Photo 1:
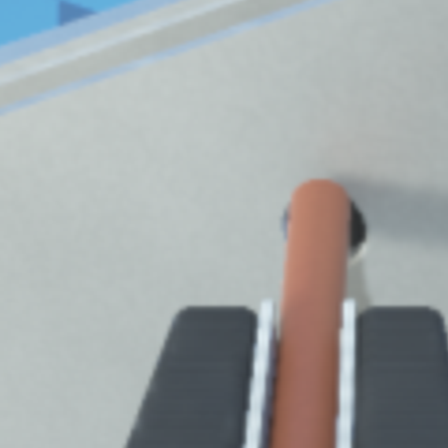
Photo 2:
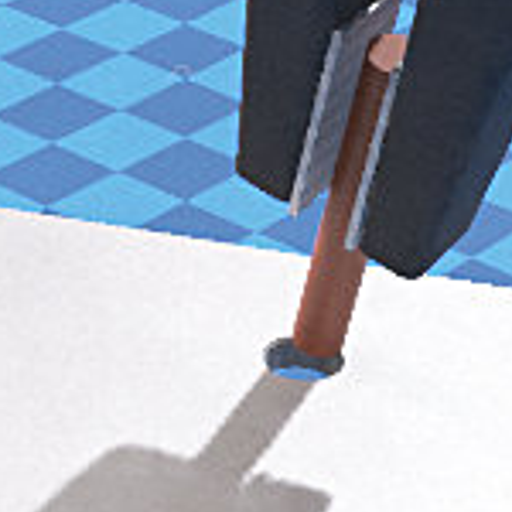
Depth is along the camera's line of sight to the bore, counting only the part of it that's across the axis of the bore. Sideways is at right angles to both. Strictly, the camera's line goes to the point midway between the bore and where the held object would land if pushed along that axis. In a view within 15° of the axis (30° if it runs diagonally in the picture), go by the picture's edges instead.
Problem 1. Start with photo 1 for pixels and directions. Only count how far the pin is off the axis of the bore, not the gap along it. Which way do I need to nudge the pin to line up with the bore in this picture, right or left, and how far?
Right, 1.6 mm
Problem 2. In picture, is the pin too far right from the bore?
No
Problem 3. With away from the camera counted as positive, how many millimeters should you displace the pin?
2.4 mm
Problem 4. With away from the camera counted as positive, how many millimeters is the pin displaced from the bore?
-2.4 mm
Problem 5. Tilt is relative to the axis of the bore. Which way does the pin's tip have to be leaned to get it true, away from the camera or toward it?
Away
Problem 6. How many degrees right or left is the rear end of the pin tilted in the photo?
16° right.
